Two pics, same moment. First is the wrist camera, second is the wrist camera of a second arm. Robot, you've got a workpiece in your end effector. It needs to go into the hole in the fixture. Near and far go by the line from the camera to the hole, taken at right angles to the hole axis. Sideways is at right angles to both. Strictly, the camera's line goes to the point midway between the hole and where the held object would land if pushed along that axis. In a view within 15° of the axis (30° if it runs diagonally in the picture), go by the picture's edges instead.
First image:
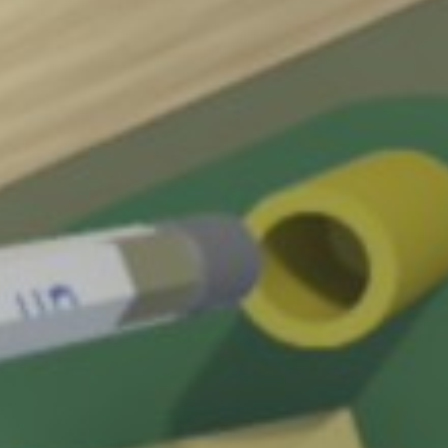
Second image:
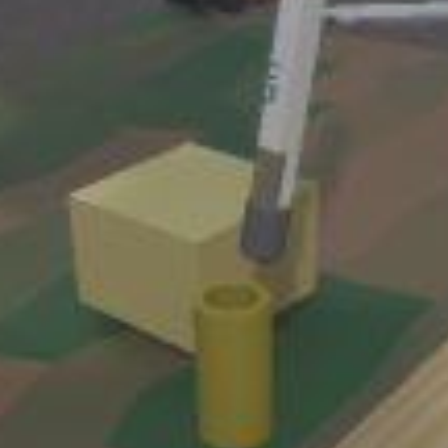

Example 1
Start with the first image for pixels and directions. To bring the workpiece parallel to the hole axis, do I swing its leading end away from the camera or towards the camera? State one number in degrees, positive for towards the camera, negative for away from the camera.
-7
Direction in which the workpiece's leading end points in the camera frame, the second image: [-0.12, 0.81, 0.57]
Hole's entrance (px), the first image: [311, 267]
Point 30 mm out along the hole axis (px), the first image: [212, 321]
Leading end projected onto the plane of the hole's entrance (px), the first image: [251, 245]
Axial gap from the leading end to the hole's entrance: 9.2 mm
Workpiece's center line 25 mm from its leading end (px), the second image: [279, 143]
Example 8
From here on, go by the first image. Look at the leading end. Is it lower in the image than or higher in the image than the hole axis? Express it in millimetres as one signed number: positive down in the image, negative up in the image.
-4.9
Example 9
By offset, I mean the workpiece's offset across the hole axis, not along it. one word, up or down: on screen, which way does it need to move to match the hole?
down
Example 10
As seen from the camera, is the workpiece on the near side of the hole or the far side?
far
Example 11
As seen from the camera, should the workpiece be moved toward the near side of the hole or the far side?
near
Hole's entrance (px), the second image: [231, 297]
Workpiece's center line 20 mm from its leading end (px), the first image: [116, 279]
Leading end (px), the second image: [260, 255]
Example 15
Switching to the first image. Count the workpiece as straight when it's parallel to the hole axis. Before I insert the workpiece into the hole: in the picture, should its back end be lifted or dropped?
Dropped
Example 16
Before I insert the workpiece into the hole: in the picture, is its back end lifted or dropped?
Lifted
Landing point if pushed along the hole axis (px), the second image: [261, 293]
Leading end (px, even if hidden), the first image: [222, 259]
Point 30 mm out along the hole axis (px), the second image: [227, 166]
